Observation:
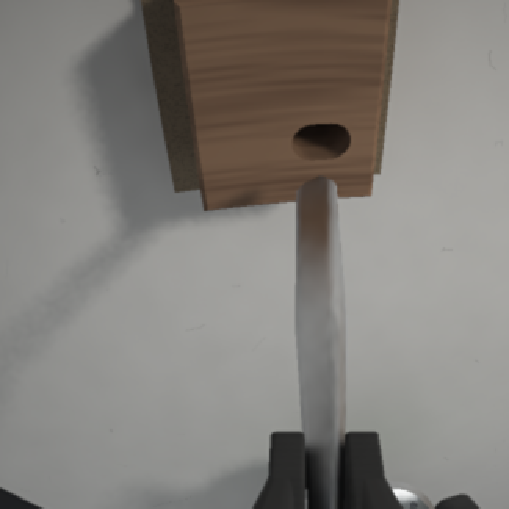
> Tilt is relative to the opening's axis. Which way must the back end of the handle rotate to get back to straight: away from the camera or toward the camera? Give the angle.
Away from the camera, 2°

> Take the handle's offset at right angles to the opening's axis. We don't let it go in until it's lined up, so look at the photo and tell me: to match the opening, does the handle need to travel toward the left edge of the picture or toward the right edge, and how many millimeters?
Toward the right edge, 5.8 mm

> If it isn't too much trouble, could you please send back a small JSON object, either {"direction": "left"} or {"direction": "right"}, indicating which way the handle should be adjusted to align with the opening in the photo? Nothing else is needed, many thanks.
{"direction": "right"}

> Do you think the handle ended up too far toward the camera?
No

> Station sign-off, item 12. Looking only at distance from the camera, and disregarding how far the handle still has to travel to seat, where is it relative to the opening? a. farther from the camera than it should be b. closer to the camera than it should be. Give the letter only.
a

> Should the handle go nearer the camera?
Yes

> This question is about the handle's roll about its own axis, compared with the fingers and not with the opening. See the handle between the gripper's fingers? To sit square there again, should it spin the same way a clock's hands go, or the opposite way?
It should spin the same way as a clock's hands, by 26°.

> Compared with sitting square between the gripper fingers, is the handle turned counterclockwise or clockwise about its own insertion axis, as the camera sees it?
Counterclockwise

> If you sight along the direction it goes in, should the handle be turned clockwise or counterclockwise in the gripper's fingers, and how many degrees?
Clockwise, 26 degrees

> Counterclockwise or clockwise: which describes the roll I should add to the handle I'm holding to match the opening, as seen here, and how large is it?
Clockwise, 26°.

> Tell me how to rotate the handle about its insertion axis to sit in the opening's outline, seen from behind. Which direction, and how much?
Clockwise, 26 degrees

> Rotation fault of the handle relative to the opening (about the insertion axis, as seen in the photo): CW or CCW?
CCW

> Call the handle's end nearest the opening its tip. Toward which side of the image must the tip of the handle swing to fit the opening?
Left
